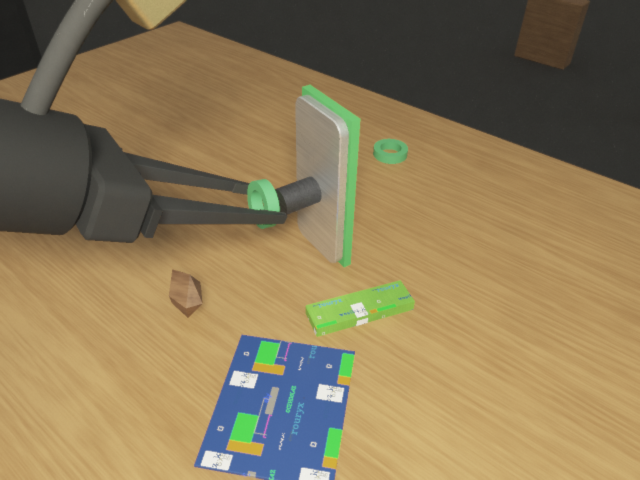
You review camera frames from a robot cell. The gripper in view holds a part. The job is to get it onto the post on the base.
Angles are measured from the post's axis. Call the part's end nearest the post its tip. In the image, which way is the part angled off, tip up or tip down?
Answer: Tip down
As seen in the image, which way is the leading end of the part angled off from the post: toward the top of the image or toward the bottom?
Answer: bottom
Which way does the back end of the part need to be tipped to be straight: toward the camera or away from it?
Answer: The back end needs to be tipped away from the camera.
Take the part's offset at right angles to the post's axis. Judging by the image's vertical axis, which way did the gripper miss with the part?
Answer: Up
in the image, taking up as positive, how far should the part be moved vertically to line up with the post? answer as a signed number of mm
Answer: -3.0 mm
